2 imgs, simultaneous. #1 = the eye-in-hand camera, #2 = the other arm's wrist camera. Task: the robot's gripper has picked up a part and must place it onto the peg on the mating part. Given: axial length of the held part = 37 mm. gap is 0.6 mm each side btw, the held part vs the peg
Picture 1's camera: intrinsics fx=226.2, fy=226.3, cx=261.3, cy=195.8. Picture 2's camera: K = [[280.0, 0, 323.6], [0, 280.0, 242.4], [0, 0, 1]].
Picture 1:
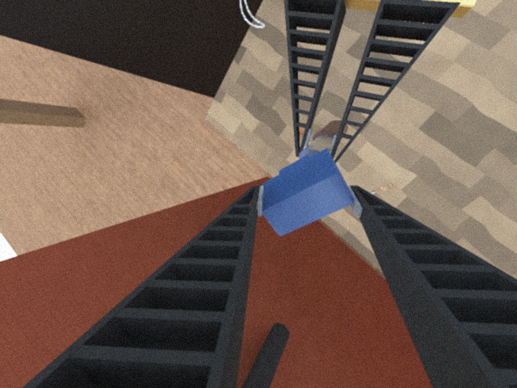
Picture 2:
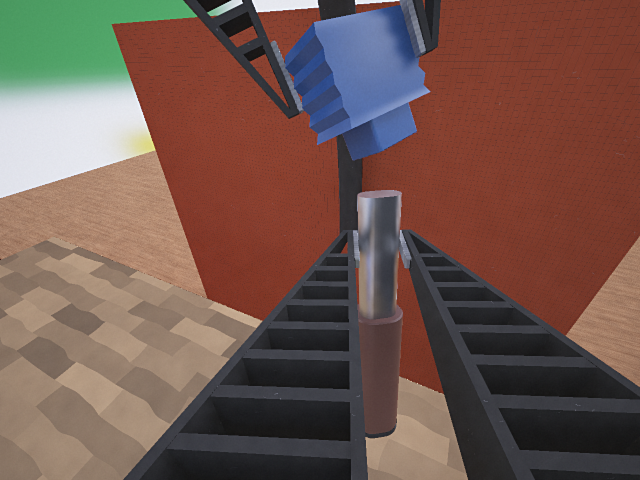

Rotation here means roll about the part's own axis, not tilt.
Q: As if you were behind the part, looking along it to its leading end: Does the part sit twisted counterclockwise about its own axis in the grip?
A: yes
